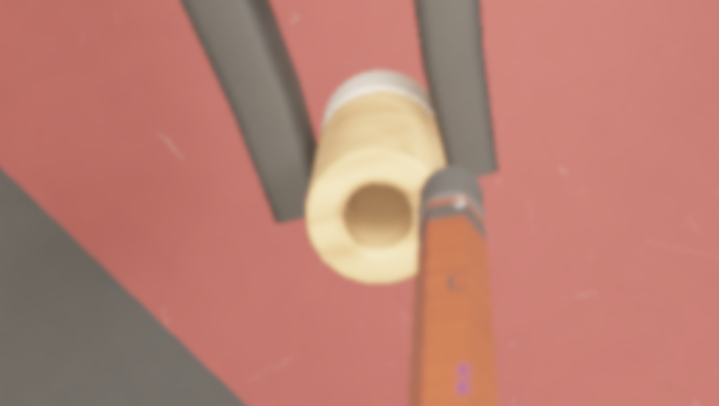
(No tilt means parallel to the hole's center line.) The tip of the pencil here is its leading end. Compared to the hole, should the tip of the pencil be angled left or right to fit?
Left.

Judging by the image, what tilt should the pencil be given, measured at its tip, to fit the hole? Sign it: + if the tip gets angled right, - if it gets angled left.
-2°

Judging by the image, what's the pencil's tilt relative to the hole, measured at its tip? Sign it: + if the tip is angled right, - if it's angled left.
2°

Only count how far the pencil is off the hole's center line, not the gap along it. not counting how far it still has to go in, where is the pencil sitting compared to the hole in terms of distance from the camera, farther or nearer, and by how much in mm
nearer, 7.7 mm

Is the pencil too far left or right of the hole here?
right

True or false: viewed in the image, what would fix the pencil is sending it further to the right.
False

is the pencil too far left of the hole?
no
